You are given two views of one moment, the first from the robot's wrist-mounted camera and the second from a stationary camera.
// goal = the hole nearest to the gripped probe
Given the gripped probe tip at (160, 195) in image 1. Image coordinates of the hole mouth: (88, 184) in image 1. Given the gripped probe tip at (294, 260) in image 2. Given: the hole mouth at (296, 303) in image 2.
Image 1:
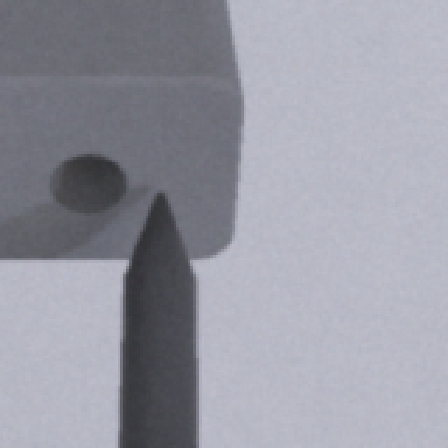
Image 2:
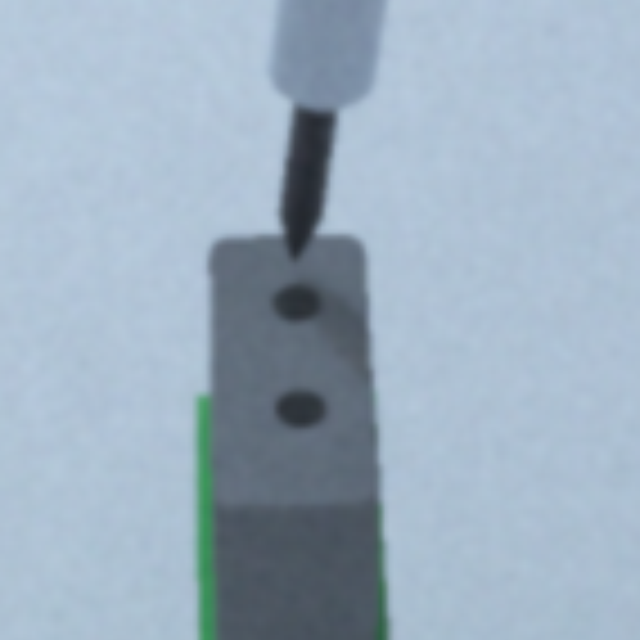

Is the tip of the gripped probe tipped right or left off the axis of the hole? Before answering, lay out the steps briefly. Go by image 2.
Tip at (294, 260)
30 mm back along its center line: (317, 100)
If it were straight, that would be at (294, 87)
The difference has a component of 22.3 px right
At about 7.97 px/mm, that's 22.3 / 7.97 = 2.8 mm
Its back end leans asin(2.8 / 30) = 5° that way, so its tip points left
Answer: Left
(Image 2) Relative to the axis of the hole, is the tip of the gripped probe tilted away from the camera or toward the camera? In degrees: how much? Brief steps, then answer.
If it were straight, the gripped probe would be seen about 45° from end-on
It's seen about 41° from end-on
Its back end leans 45 - 41 = 4° toward the camera, so its tip points away from the camera
Answer: Away, 4°
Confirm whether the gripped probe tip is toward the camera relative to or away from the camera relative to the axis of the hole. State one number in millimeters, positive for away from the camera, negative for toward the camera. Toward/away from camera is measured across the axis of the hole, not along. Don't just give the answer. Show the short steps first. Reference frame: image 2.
Image 2: tip at (294, 260), hole at (296, 303)
Image 1: tip at (160, 195), hole at (88, 184)
Let g be the gap along the axis, d the offset away from image 2's camera, and s the offset to the right in image 2
s ≈ -0.4 mm
In image 2 it looks 5.4 mm out along the axis: 0.7 g + 0.71 d = 5.4
In image 1 it looks 6.0 mm across the axis (right is positive): 1.0 d - 0.09 s = 6.0
Solving: g = 1.7 mm, d = 6.0 mm
Answer: +6.0
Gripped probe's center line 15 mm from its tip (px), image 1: (159, 346)
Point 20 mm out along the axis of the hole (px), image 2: (297, 189)
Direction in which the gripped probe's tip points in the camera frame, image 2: [-0.11, 0.79, 0.61]
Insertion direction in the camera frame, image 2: [-0.01, 0.83, 0.55]
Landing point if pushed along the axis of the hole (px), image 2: (293, 269)
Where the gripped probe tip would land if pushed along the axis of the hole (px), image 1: (159, 182)
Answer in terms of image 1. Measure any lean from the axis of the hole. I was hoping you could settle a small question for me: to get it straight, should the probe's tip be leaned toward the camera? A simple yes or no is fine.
No
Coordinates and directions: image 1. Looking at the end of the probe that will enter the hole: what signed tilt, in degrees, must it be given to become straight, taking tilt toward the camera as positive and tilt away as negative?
-5°
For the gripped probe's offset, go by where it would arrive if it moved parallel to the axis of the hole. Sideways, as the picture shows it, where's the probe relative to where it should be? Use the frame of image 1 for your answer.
Too far right
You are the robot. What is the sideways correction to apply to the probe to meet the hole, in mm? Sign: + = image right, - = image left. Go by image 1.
-6.0 mm
